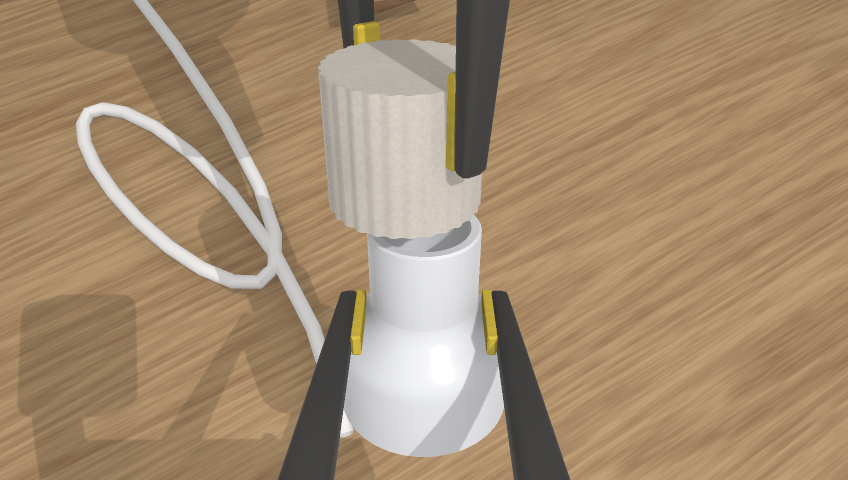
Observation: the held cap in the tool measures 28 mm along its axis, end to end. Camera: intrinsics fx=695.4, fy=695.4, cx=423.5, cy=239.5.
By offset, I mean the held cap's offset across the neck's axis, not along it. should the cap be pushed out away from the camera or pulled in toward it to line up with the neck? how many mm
pushed out away from the camera, 3 mm
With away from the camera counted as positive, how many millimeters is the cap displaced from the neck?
-3 mm
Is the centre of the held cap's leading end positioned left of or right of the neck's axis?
left
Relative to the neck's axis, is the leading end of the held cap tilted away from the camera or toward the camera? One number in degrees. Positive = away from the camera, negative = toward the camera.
0
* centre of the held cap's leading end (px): (404, 198)
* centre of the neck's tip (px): (424, 225)
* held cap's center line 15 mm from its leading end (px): (403, 130)
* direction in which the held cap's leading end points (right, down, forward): [0.00, 0.84, 0.54]
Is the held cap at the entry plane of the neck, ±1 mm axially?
no
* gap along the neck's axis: 9 mm
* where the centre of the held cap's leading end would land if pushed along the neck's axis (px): (405, 233)
